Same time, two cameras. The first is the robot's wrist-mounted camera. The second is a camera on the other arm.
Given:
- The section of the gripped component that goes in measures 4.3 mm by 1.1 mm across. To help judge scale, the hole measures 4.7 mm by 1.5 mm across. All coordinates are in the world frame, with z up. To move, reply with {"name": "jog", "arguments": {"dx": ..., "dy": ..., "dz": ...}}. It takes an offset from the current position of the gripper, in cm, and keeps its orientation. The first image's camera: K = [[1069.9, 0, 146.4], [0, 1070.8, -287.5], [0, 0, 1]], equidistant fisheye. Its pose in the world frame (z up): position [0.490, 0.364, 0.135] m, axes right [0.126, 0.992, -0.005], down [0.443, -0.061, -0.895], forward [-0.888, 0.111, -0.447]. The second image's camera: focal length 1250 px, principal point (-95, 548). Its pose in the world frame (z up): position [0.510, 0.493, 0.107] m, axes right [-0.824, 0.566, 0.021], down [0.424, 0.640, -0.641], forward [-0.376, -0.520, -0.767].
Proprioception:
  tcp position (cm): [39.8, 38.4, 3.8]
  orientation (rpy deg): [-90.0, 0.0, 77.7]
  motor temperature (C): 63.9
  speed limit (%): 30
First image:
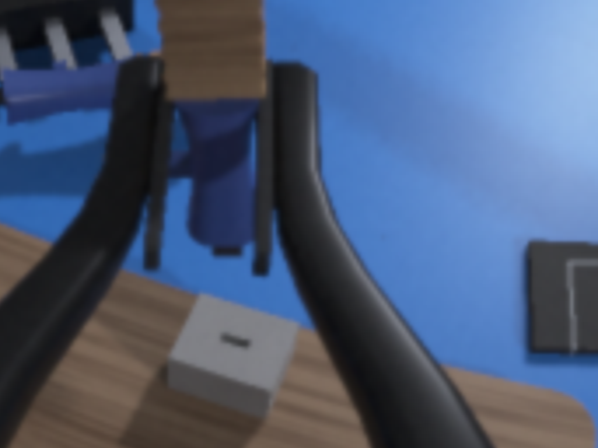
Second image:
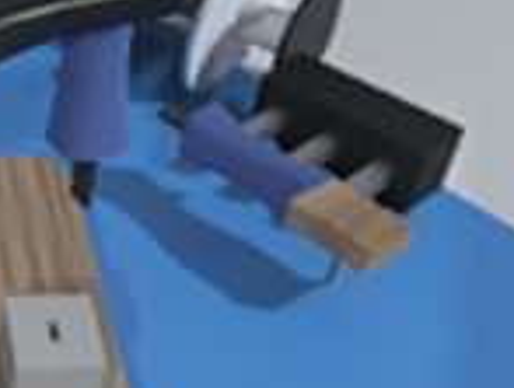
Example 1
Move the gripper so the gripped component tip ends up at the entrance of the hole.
{"name": "jog", "arguments": {"dx": 0.3, "dy": 0.2, "dz": -2.1}}
